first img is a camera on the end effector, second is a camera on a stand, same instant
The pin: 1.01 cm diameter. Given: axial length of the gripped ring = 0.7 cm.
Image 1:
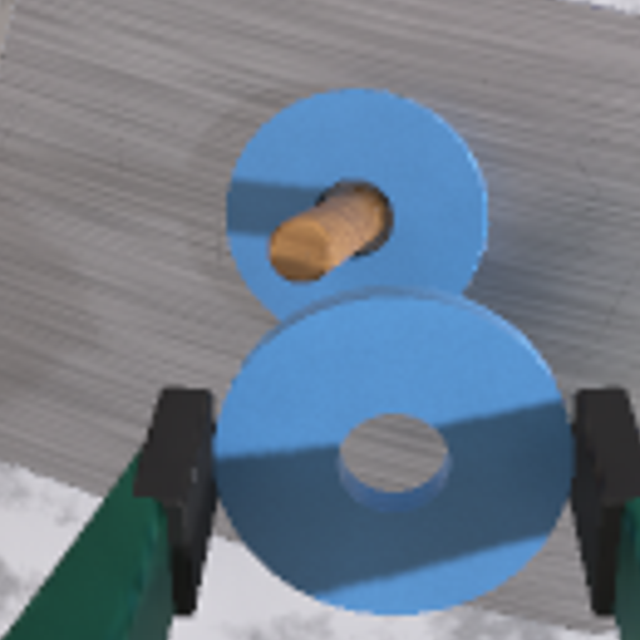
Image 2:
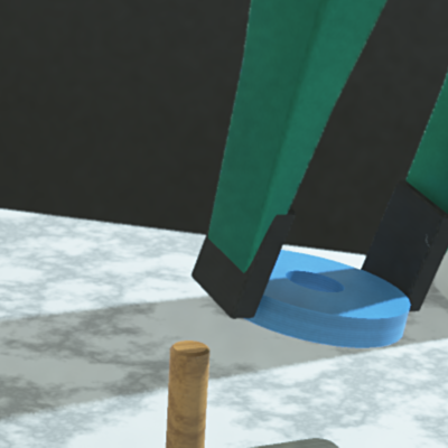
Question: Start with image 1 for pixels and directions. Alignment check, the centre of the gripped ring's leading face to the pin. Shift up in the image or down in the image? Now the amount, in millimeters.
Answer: 25.4 mm up

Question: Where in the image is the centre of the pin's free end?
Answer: (299, 251)

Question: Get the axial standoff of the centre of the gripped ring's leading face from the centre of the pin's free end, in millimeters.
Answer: 14.7

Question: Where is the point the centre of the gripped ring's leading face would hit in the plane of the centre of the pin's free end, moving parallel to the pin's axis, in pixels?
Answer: (408, 419)

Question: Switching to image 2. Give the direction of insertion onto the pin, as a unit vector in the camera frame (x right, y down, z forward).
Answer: [-0.06, 0.97, 0.22]

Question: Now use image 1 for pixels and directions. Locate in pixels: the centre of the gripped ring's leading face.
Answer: (393, 444)

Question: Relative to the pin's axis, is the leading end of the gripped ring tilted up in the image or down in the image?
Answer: Up

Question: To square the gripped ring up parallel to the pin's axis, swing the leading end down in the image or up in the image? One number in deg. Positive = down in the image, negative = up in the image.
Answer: 5

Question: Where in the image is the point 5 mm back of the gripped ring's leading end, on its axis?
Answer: (393, 457)

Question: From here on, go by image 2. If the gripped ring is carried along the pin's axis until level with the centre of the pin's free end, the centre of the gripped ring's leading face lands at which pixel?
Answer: (304, 366)

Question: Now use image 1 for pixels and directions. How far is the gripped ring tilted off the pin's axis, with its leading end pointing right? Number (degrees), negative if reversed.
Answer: -8

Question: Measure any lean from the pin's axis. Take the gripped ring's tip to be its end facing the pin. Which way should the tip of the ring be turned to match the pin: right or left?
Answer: Right

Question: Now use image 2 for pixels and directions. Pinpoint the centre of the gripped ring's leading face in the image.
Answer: (307, 310)

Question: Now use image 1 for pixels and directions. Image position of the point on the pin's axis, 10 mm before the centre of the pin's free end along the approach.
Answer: (285, 260)

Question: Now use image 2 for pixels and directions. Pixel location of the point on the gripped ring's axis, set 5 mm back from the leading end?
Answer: (312, 290)

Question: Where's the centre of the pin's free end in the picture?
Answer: (190, 346)

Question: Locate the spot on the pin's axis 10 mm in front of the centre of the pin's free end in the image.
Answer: (192, 308)
